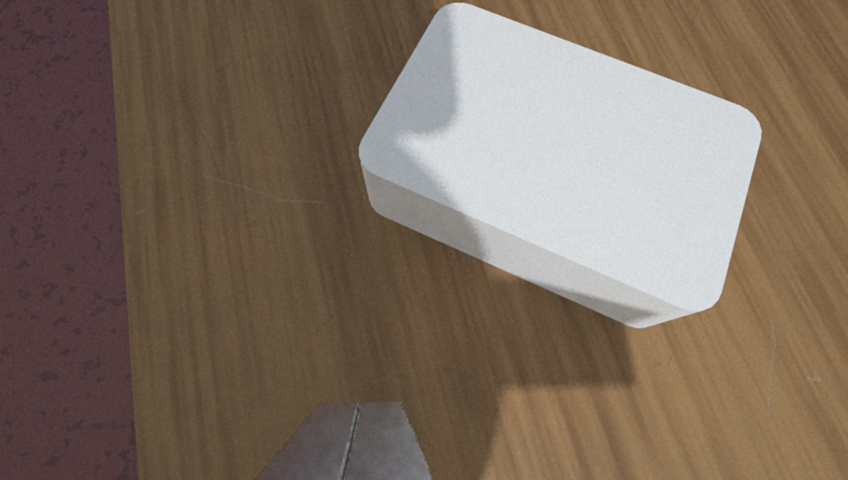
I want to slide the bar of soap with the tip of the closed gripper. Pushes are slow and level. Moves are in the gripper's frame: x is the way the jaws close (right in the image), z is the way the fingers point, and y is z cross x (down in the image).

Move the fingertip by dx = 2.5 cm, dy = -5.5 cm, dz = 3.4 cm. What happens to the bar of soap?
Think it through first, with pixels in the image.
The push goes from (361, 431) to (475, 127).
In the image, it goes mostly up.
The center of mass is at (548, 164). Projected to the push's height, it's at (553, 155).
The push's line passes left of the center of mass.
Pushing up, left of the center of mass, turns it clockwise.
Answer: It slides, and turns clockwise by about 30° (seen from above).

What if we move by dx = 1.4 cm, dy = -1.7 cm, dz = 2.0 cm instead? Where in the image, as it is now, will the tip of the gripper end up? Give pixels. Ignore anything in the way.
(433, 307)
